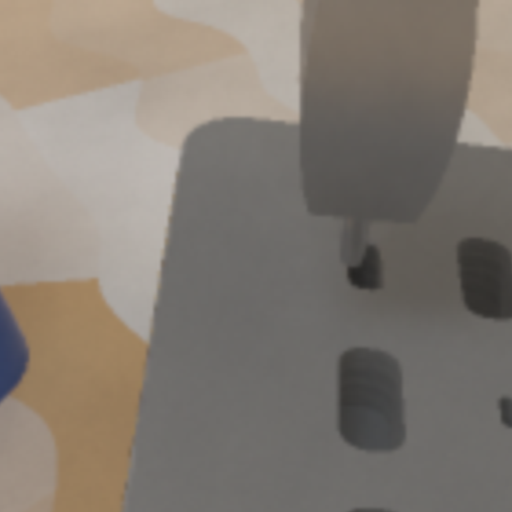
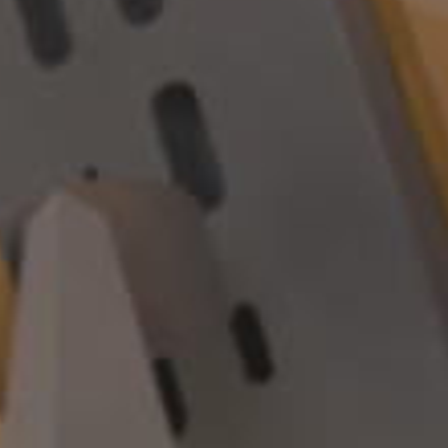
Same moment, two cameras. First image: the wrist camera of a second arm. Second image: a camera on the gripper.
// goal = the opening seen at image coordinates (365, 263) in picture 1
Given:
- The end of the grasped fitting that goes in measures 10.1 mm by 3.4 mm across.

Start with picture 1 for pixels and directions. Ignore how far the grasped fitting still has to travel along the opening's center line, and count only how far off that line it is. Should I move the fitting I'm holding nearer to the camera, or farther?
I should move it farther.
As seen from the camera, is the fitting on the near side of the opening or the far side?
near
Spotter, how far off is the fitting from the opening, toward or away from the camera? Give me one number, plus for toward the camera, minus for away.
+11.6 mm
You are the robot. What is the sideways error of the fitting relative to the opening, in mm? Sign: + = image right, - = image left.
-2.5 mm
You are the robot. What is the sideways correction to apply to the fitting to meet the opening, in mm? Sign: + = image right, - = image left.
+2.5 mm
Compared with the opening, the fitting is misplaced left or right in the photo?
Left
